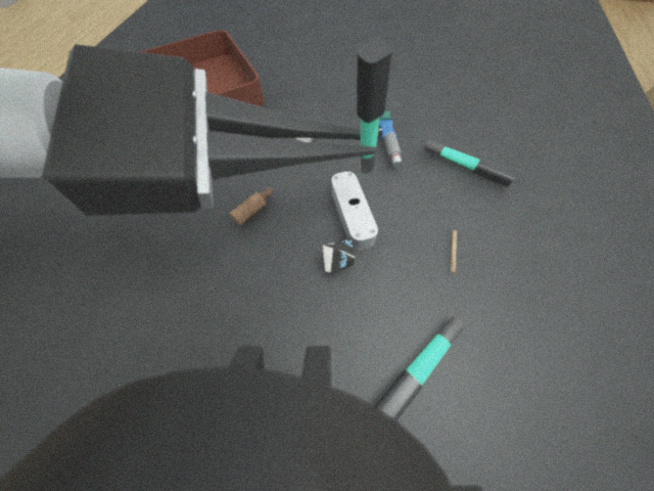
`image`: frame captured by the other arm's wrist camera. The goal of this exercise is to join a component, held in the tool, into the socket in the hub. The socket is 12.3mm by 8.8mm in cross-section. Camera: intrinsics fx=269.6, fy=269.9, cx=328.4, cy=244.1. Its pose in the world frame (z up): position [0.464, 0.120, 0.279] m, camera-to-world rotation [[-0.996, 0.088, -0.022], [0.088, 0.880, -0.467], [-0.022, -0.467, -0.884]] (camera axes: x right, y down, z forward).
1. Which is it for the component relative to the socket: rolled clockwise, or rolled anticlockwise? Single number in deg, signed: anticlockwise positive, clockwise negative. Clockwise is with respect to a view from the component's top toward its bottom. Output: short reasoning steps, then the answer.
Across its bottom, its midline runs from (361, 172) to (372, 165)
Matched to the socket, that would run from (360, 170) to (373, 167)
So it's rolled about 19° anticlockwise
Answer: 19
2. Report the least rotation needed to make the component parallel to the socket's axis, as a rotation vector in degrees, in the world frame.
[8, -5, 0]
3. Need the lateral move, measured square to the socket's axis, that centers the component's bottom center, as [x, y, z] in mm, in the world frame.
[8.7, 2.6, 0.0]
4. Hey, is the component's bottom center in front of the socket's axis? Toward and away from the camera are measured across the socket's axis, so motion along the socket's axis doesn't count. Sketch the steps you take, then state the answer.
Bottom at (367, 168), socket at (354, 201)
Gap along the axis ≈ 41.2 mm
Pushed straight in, it lands at (362, 198)
Its miss has a component of 3.7 px away from the viewer
Scale that way ≈ 0.82 px/mm
Offset = 3.7 / 0.82 = 4.5 mm
Answer: No
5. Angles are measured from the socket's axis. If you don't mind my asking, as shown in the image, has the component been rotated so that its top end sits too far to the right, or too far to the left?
Its top end sits 3° too far to the left.
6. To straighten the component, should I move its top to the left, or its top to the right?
Top to the right
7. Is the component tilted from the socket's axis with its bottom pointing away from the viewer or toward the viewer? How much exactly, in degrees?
Away, 9°
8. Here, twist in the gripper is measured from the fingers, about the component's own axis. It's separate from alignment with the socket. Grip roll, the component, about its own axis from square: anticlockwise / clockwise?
Anticlockwise
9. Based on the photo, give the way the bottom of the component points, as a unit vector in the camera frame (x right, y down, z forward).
[0.09, 0.34, 0.94]
